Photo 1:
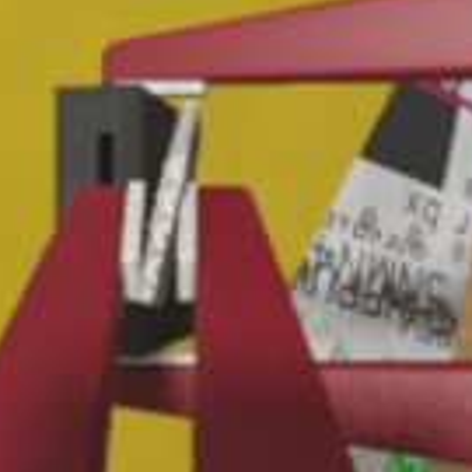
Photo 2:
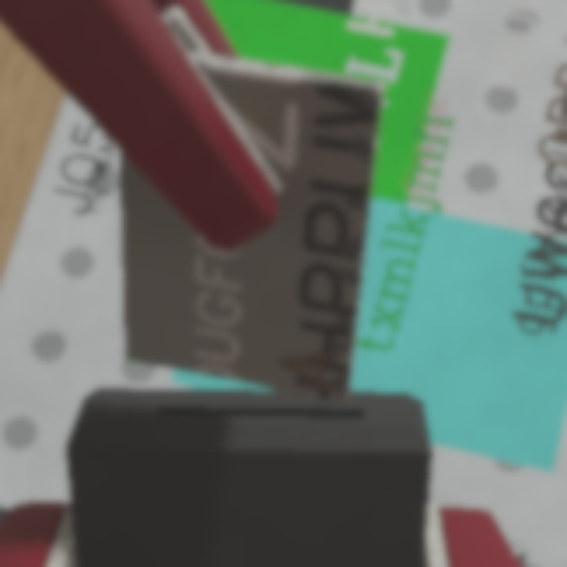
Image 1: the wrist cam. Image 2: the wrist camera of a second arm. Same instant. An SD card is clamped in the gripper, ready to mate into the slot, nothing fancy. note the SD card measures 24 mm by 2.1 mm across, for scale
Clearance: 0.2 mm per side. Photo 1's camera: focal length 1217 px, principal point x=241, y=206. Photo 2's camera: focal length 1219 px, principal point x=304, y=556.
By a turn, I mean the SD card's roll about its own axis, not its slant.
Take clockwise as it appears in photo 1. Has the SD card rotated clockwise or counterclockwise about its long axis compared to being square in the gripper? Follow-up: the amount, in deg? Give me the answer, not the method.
13° clockwise
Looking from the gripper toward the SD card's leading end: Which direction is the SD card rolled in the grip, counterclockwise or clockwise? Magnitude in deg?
13° clockwise
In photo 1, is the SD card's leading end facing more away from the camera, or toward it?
away
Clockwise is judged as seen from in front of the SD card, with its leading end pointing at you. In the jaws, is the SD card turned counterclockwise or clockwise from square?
counterclockwise
